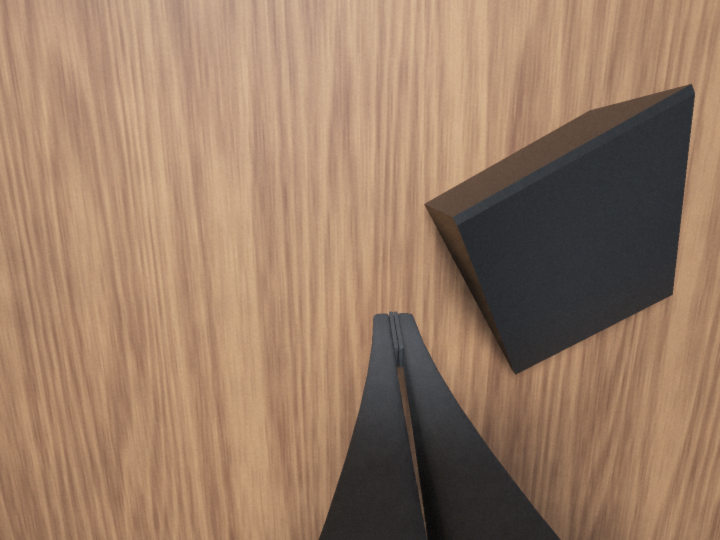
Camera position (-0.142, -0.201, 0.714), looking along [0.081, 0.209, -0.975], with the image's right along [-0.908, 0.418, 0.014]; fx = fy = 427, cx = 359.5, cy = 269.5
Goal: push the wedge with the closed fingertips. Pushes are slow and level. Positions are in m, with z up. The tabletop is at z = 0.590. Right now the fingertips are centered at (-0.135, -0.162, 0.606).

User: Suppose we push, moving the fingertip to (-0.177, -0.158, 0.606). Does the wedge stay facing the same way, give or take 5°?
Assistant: No
